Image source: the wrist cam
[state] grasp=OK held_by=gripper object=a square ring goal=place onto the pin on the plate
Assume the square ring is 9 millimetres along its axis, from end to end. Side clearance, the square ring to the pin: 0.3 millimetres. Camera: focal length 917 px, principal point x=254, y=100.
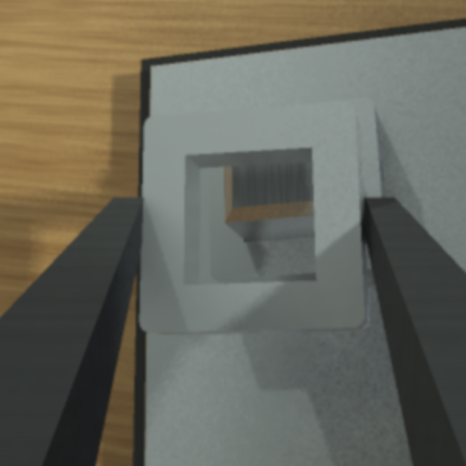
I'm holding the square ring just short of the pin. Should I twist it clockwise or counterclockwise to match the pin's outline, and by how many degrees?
Counterclockwise, 2 degrees.
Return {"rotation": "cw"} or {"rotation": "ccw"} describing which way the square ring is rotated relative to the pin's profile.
{"rotation": "cw"}
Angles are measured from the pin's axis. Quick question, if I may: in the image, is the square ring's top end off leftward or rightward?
It is off 2° rightward.
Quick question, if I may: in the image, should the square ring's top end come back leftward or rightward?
It should come back 2° leftward.
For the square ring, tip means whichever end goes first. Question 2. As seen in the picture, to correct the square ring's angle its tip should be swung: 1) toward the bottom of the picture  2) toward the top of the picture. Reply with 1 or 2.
1
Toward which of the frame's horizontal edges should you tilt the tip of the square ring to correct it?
Toward the bottom edge
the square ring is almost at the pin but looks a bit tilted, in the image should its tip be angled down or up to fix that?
its tip should be angled down.
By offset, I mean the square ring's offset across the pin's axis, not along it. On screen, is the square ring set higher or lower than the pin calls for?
lower
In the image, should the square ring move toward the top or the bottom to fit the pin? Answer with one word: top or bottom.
top
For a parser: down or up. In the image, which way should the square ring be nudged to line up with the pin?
up
